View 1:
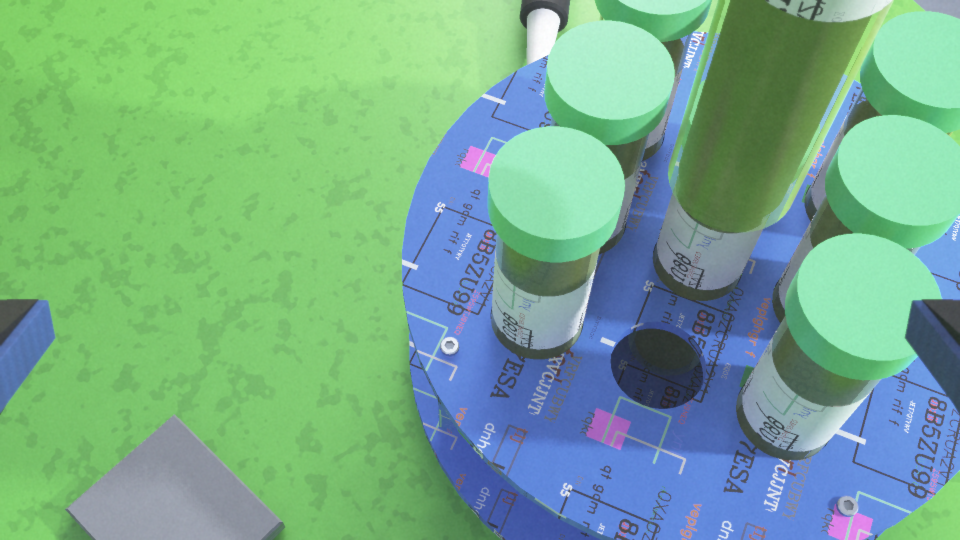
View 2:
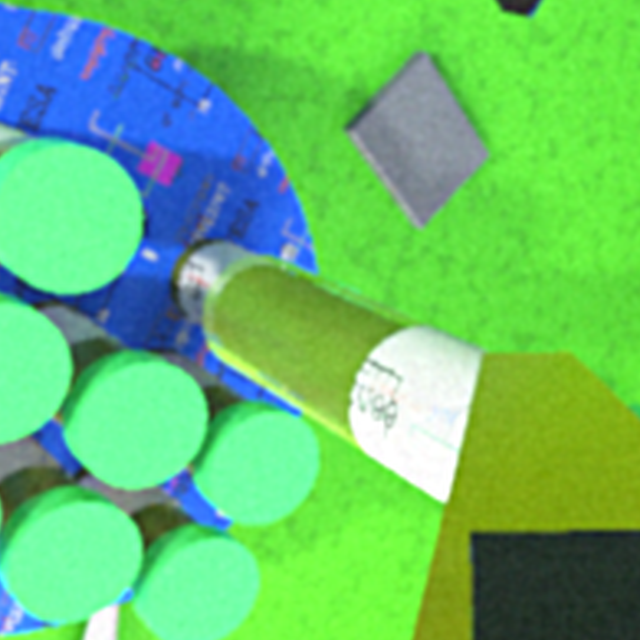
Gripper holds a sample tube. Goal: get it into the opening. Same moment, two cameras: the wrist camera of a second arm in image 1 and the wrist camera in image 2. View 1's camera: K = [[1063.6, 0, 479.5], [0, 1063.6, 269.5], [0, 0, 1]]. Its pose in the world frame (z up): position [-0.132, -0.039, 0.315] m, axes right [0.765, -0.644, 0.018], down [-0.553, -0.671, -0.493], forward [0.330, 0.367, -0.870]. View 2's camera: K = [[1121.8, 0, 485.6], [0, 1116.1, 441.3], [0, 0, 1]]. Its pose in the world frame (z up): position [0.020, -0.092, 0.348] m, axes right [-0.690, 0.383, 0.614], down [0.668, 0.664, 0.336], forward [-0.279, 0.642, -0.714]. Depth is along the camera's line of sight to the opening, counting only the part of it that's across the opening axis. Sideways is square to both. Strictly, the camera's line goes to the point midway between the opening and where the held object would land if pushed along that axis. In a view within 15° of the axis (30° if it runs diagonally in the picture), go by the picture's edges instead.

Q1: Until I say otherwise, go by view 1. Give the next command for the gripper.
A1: It's lined up and straight, so slide it straight in.
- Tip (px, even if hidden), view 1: (730, 181)
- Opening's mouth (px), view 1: (658, 364)
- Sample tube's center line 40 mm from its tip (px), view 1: (791, 26)
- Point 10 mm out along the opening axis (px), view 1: (665, 346)
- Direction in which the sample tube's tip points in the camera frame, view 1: [-0.02, 0.49, 0.87]
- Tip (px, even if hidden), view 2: (255, 311)
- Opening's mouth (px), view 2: (103, 229)
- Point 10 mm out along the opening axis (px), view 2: (119, 238)
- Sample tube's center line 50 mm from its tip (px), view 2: (401, 390)
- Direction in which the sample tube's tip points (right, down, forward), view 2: [-0.61, -0.34, 0.71]
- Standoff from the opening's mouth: 78 mm
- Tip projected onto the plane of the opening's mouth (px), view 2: (103, 229)
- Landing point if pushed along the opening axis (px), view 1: (658, 364)
